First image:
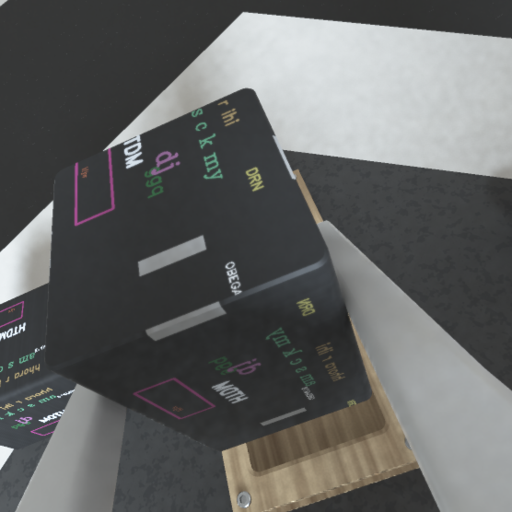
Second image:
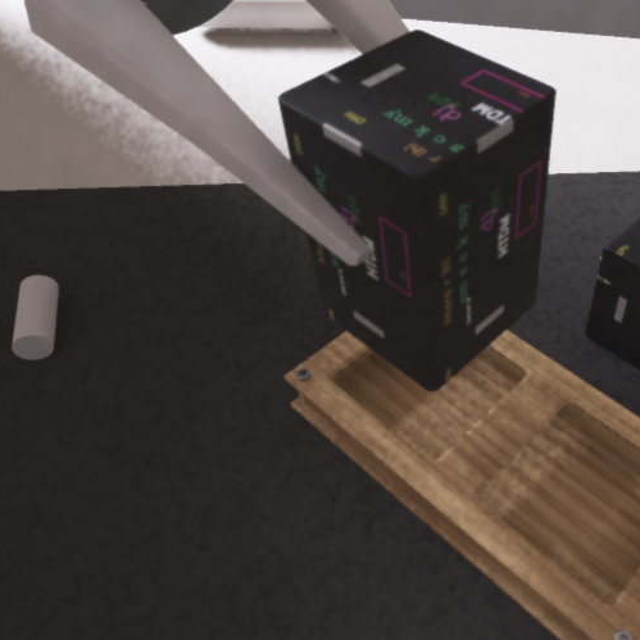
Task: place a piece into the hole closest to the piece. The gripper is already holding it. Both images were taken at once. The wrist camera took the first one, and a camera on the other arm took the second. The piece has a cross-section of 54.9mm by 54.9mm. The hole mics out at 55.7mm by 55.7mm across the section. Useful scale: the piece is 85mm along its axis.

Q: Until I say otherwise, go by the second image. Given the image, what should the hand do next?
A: It's lined up and straight, so push it straight in.
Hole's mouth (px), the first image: [296, 382]
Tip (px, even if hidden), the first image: [269, 348]
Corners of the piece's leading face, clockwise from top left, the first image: [190, 311], [315, 262], [372, 396], [215, 451]
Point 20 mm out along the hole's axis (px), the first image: [284, 366]
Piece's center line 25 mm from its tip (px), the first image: [248, 320]
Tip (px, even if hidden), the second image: [430, 306]
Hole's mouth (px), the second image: [430, 374]
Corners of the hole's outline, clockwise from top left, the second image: [328, 377], [428, 301], [530, 371], [433, 462]
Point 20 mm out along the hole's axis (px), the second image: [430, 340]
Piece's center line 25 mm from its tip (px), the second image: [427, 254]
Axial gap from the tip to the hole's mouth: 38.6 mm
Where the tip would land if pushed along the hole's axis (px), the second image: [430, 374]
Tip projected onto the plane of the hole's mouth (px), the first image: [296, 381]
